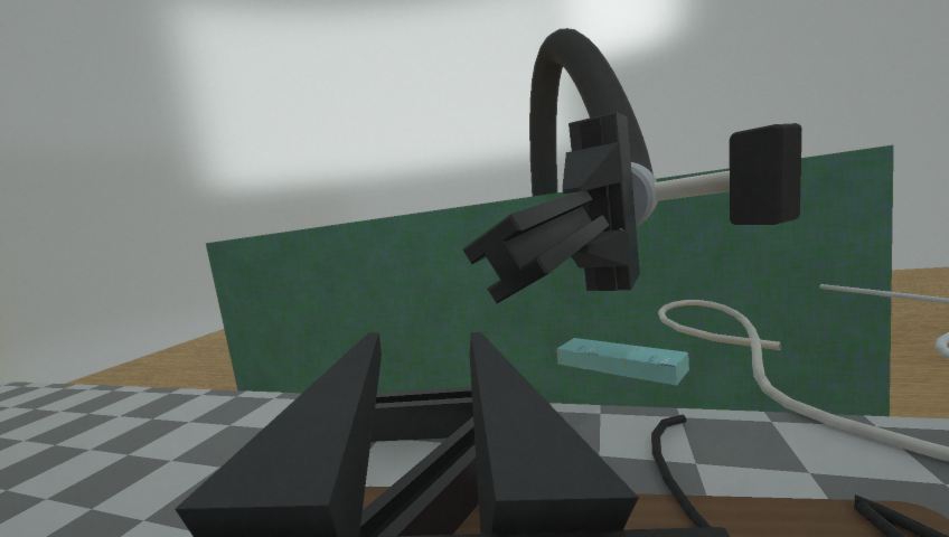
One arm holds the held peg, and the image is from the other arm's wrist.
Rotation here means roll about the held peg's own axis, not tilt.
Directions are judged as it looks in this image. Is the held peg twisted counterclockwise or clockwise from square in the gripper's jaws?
Counterclockwise
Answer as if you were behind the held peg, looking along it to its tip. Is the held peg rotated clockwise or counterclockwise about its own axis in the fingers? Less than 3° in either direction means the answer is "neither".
Clockwise
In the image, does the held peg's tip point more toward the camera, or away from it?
Toward
